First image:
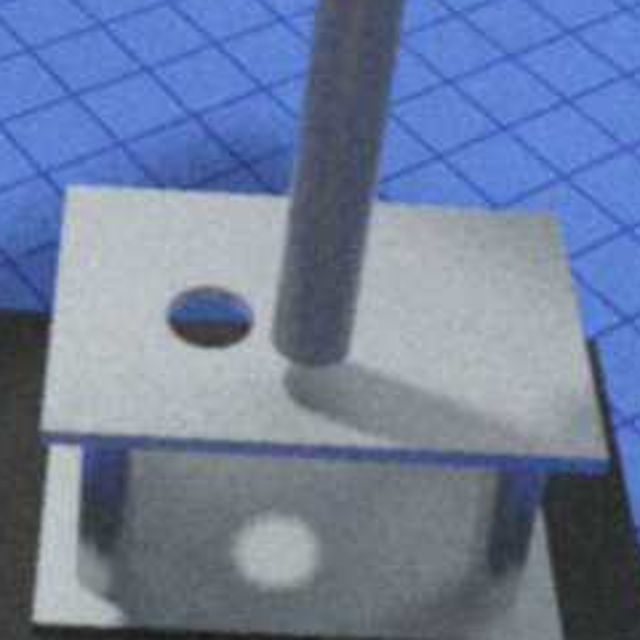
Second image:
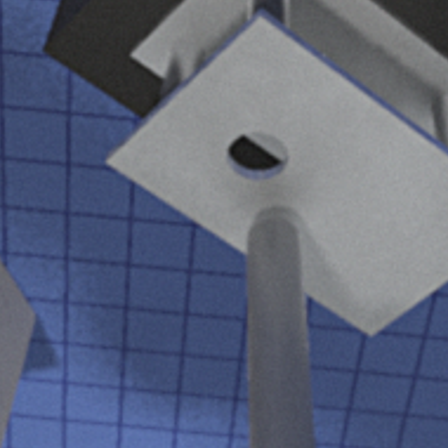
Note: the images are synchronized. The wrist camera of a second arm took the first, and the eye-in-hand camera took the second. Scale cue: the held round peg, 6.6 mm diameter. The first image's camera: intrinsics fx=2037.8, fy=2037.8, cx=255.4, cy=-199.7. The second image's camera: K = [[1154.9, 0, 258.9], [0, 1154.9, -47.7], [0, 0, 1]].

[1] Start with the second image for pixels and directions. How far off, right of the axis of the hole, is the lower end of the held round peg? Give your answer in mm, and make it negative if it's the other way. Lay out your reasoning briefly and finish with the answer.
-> Tip at (273,239), hole at (257,156)
Gap along the axis ≈ 3.8 mm
Pushed straight in, it lands at (274,216)
Its miss has a component of 19.7 px right
Scale that way ≈ 8.23 px/mm
Offset = 19.7 / 8.23 = 2.4 mm
=> 2.4

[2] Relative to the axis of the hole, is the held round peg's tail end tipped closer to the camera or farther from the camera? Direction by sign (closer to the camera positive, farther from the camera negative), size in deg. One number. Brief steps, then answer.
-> If it were straight, the held round peg would be seen about 44° from end-on
It's seen about 42° from end-on
Its tail end leans 44 - 42 = 2° closer to the camera, so its tip points farther from the camera
=> 2

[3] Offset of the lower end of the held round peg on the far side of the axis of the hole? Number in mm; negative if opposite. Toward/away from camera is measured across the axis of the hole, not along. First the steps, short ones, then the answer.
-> The second image: tip at (273,239), hole at (257,156)
The first image: tip at (311,339), hole at (210,317)
Let g be the gap along the axis, d the offset away from the second image's camera, and s the offset to the right in the second image
s ≈ 2.4 mm
In the second image it looks 9.7 mm out along the axis: 0.65 g + 0.76 d - 0.01 s = 9.7
In the first image it looks -1.0 mm out along the axis: 0.72 g - 0.51 d + 0.47 s = -1.0
Solving: g = 3.8 mm, d = 9.5 mm
=> 9.5

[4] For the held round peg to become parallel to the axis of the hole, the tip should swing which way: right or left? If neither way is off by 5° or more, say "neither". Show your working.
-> Tip at (273,239)
20 mm back along its center line: (279,370)
If it were straight, that would be at (268,375)
The difference has a component of 10.6 px right
At about 9.46 px/mm, that's 10.6 / 9.46 = 1.1 mm
Its tail end leans asin(1.1 / 20) = 3° that way, so its tip points left
=> neither
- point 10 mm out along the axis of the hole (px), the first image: (219,225)
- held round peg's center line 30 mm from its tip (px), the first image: (358,20)
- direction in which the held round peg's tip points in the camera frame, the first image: [-0.10, 0.89, 0.44]
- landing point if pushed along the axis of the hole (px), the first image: (306,374)

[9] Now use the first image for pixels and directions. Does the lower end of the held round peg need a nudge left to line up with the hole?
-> yes

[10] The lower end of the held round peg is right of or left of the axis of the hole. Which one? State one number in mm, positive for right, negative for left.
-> 8.3
